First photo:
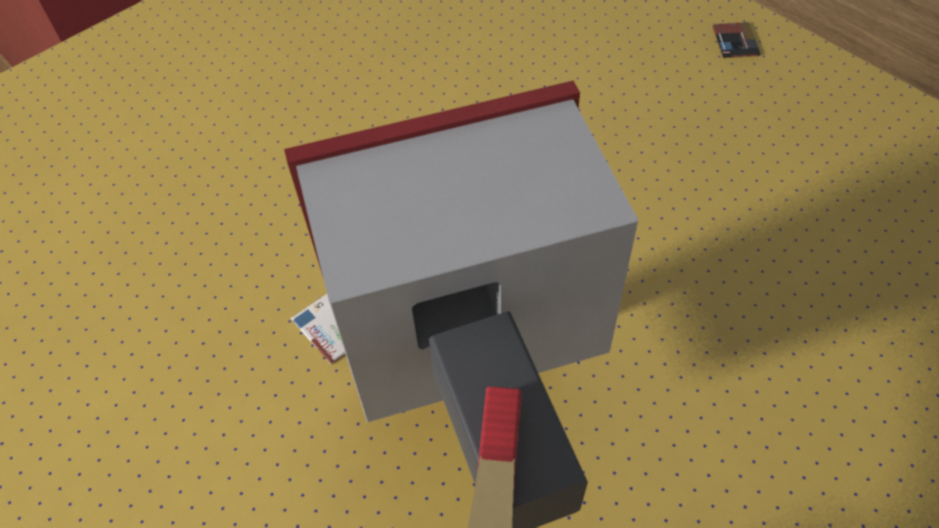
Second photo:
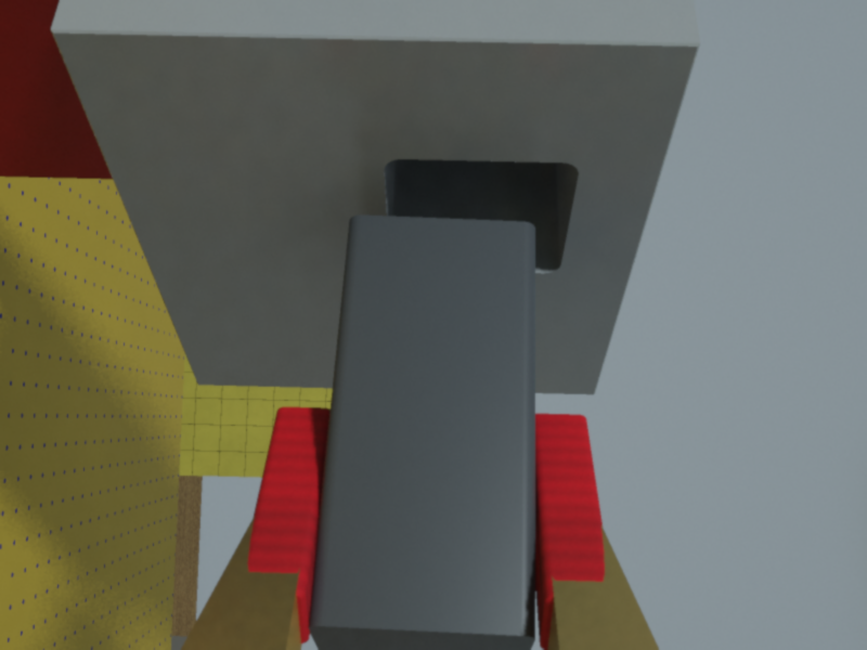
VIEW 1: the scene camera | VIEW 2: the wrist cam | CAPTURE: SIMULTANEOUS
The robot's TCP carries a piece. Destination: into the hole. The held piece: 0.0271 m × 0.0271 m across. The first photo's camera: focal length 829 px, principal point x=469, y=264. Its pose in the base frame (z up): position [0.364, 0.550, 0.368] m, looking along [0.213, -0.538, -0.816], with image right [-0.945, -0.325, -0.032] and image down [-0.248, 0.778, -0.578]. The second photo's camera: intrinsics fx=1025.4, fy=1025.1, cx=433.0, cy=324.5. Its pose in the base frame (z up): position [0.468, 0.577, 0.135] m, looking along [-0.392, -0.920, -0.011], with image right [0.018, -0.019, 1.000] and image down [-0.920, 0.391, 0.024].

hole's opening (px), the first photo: x=458, y=317
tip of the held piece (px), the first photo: x=471, y=344
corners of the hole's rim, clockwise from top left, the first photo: x=411, y=304, x=500, y=280, x=500, y=328, x=418, y=351
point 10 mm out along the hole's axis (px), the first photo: x=467, y=342
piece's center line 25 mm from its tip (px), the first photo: x=498, y=411
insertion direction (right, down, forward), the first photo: [-0.29, -0.78, 0.56]
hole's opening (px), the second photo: x=478, y=220
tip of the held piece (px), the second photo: x=441, y=267
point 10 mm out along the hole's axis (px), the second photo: x=477, y=273
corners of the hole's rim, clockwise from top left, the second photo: x=383, y=158, x=580, y=163, x=559, y=273, x=389, y=269
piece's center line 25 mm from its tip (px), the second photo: x=433, y=415
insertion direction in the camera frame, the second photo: [0.03, -0.86, 0.52]
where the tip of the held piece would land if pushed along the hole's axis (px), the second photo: x=442, y=226
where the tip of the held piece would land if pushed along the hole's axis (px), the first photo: x=464, y=324

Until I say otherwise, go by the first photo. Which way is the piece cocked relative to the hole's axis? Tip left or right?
left

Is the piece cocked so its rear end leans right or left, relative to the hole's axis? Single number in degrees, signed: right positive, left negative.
+3

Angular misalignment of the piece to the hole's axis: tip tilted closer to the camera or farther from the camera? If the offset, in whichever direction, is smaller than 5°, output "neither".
neither

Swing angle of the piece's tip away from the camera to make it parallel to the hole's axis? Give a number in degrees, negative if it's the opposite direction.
+2

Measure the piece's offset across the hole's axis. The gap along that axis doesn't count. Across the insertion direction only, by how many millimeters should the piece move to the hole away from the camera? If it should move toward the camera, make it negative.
-6 mm

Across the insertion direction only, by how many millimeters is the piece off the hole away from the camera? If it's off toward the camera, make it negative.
+6 mm

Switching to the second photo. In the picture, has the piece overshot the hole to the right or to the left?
It has overshot to the left.

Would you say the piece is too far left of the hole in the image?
Yes
